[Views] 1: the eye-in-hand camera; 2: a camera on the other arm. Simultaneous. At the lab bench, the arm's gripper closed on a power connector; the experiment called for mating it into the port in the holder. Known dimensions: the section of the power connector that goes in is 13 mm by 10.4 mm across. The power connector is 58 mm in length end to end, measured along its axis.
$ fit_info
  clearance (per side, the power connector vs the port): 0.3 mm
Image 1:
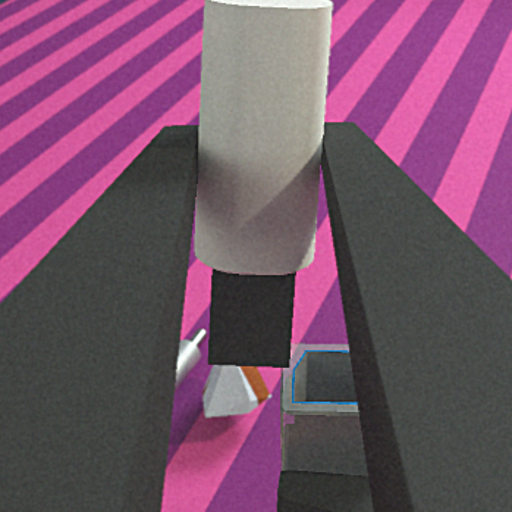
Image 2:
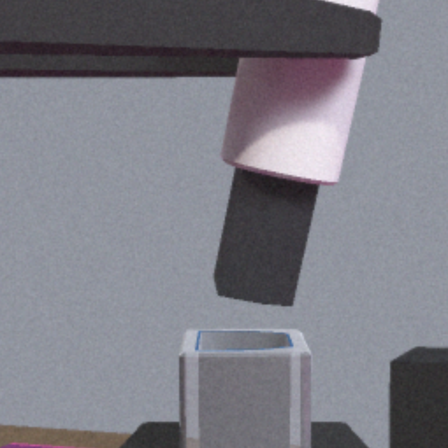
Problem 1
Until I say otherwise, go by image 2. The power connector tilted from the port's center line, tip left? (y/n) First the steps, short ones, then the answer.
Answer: Tip at (251, 293)
30 mm back along its center line: (298, 74)
If it were straight, that would be at (251, 70)
The difference has a component of 46.2 px right
At about 7.56 px/mm, that's 46.2 / 7.56 = 6.1 mm
Its back end leans asin(6.1 / 30) = 12° that way, so its tip points left
So: yes
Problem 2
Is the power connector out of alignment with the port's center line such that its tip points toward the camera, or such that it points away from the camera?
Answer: away
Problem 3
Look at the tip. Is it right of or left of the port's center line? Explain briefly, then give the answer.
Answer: Tip at (251, 293), port at (243, 340)
Gap along the axis ≈ 4.1 mm
Pushed straight in, it lands at (251, 322)
Its miss has a component of 8.0 px right
Scale that way ≈ 7.59 px/mm
Offset = 8.0 / 7.59 = 1.1 mm
So: right
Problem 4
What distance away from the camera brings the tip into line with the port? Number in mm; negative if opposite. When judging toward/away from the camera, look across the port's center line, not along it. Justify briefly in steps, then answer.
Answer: Image 2: tip at (251, 293), port at (243, 340)
Image 1: tip at (248, 349), port at (336, 376)
Let g be the gap along the axis, d the offset away from image 2's camera, and s the offset to the right in image 2
s ≈ 1.1 mm
In image 2 it looks 6.5 mm out along the axis: 0.99 g + 0.17 d = 6.5
In image 1 it looks -14.4 mm across the axis (right is positive): -1.0 d - 0.03 s = -14.4
Solving: g = 4.1 mm, d = 14.4 mm
So: -14.4
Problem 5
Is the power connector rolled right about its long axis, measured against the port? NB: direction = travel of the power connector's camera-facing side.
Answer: yes
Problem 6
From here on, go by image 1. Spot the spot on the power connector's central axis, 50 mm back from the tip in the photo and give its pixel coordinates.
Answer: (265, 50)
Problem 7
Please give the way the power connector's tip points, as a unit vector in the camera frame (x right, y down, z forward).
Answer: [-0.06, 0.97, 0.22]
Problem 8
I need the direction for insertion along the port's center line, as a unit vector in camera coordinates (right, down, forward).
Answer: [0.02, 0.91, 0.41]
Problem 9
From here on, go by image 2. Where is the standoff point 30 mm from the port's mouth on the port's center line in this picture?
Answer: (243, 94)
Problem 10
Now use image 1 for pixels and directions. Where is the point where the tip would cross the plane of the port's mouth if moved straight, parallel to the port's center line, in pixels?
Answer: (249, 368)
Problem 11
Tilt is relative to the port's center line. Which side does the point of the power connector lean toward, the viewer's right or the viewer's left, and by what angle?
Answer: The viewer's left, 4°
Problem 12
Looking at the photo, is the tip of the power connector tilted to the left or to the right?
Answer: To the left.
